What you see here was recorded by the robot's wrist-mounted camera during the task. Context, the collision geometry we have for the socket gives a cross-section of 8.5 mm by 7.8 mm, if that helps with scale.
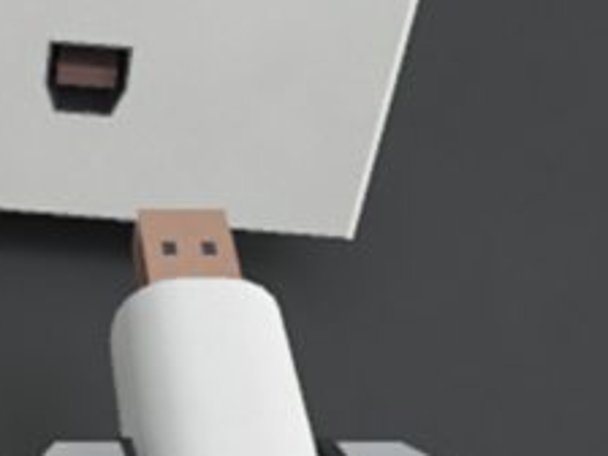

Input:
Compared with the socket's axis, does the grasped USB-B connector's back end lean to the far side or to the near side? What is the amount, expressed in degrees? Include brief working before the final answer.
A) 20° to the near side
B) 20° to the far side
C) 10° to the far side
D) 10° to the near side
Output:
If it were straight, the grasped USB-B connector would be seen about 32° from end-on
It's seen about 42° from end-on
Its back end leans 42 - 32 = 10° to the far side, so its tip points to the near side
So: C
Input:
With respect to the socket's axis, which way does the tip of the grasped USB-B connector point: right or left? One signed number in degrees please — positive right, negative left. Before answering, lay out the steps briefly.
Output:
Tip at (175, 238)
20 mm back along its center line: (205, 395)
If it were straight, that would be at (189, 366)
The difference has a component of 15.6 px right
At about 12.36 px/mm, that's 15.6 / 12.36 = 1.3 mm
Its back end leans asin(1.3 / 20) = 4° that way, so its tip points left
So: -4
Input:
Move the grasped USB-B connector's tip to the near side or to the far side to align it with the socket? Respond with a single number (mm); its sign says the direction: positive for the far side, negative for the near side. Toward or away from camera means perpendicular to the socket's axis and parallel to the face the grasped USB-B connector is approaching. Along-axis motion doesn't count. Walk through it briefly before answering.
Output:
Tip at (175, 238), socket at (86, 79)
Gap along the axis ≈ 29.2 mm
Pushed straight in, it lands at (160, 101)
Its miss has a component of 28.1 px to the far side
Scale that way ≈ 8.33 px/mm
Offset = 28.1 / 8.33 = 3.4 mm
So: -3.4
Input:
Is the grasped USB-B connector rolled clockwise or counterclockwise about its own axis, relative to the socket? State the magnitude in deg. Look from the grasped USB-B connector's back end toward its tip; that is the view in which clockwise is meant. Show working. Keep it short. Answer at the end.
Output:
Across its tip, its midline runs from (133, 237) to (218, 238)
Matched to the socket, that would run from (133, 236) to (218, 239)
So it's rolled about 2° counterclockwise
So: 2° counterclockwise
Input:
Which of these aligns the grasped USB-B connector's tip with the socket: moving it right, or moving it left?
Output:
left
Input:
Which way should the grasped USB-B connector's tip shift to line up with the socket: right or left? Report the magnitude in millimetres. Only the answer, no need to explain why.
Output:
8.0 mm left
